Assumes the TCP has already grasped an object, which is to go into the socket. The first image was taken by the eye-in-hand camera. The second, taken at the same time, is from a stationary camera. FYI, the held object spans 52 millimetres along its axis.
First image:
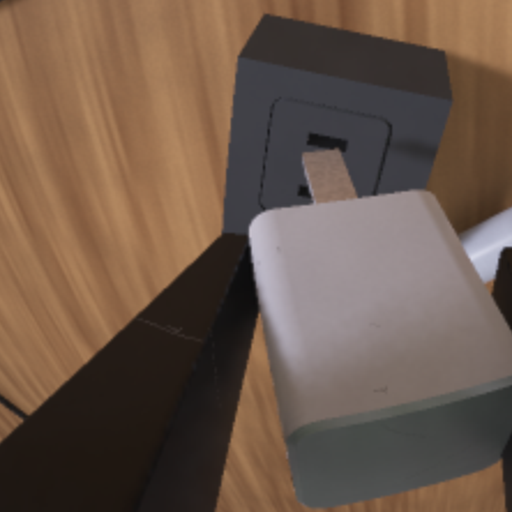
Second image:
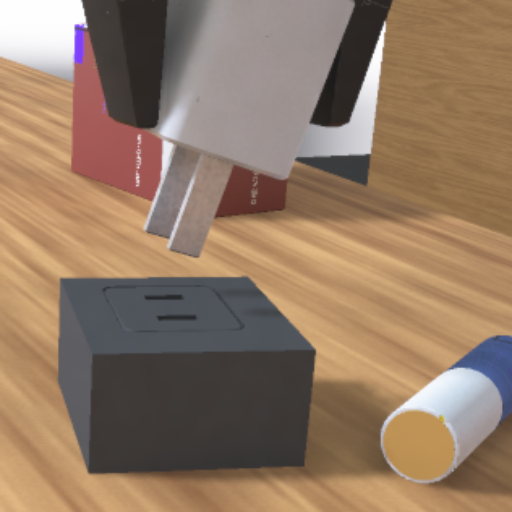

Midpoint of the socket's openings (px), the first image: (321, 169)
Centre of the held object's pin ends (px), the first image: (320, 183)
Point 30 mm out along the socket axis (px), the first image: (298, 281)
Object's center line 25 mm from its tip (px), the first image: (354, 288)
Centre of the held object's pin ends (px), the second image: (170, 244)
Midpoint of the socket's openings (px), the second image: (170, 307)
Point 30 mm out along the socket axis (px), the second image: (179, 148)
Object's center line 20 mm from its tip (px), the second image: (207, 143)
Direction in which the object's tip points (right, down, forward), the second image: [-0.33, 0.90, 0.27]
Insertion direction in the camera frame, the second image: [-0.04, 0.93, 0.37]
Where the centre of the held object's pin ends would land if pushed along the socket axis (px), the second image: (167, 299)
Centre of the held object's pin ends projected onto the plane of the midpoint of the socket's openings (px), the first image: (327, 148)

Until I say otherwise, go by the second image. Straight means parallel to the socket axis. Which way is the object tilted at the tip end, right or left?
Left

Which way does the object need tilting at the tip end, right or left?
Right

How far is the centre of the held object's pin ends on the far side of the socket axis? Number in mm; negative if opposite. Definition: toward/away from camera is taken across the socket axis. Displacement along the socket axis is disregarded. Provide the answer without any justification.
+5

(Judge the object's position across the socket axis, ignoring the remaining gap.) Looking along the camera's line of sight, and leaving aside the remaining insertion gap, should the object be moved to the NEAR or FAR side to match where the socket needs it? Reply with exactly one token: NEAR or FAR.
NEAR

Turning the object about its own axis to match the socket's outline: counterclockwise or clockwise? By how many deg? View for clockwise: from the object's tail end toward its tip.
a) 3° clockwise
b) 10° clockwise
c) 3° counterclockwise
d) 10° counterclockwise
b

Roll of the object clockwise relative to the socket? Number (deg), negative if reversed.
-10

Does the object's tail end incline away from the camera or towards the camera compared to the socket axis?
Away
